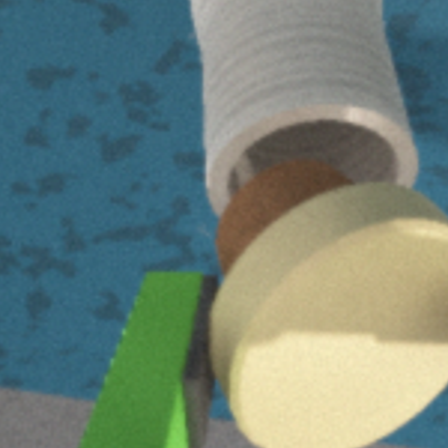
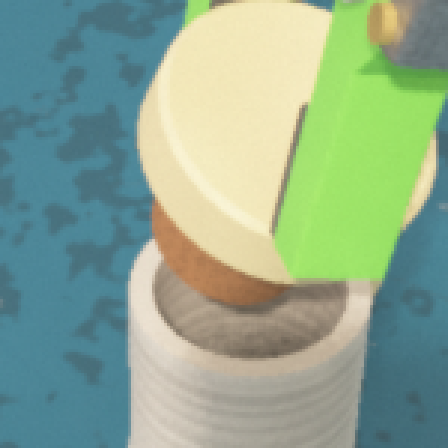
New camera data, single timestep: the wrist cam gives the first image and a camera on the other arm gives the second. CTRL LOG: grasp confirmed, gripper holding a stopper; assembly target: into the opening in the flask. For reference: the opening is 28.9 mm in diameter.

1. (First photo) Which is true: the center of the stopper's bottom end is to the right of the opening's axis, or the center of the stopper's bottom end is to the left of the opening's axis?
left
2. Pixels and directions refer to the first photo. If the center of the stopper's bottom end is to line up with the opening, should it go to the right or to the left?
right
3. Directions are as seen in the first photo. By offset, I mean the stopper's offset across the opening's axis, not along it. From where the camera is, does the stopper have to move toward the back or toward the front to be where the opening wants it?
front
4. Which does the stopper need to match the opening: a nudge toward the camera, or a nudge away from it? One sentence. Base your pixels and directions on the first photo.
It needs a nudge toward the camera.
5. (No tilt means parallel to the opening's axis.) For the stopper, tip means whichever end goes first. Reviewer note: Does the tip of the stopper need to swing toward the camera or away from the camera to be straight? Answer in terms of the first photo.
The tip needs to swing 13° toward the camera.
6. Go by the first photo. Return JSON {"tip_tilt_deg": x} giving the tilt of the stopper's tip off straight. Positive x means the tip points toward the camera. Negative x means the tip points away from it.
{"tip_tilt_deg": -13}
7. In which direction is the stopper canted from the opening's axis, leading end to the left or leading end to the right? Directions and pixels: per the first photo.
left
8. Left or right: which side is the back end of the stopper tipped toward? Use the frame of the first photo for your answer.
Right
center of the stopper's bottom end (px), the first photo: (285, 222)
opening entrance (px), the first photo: (314, 179)
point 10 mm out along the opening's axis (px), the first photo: (321, 228)
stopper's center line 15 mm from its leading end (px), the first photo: (324, 280)
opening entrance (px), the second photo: (250, 288)
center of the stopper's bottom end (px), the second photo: (229, 232)
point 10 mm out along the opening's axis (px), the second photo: (253, 238)
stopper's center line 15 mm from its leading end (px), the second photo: (264, 177)
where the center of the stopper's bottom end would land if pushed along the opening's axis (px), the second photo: (227, 265)
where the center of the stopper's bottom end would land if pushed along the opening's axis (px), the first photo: (282, 191)
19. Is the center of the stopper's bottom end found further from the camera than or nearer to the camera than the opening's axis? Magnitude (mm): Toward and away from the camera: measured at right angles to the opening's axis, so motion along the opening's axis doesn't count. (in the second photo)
4.7 mm further
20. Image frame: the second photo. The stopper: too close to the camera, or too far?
Too far
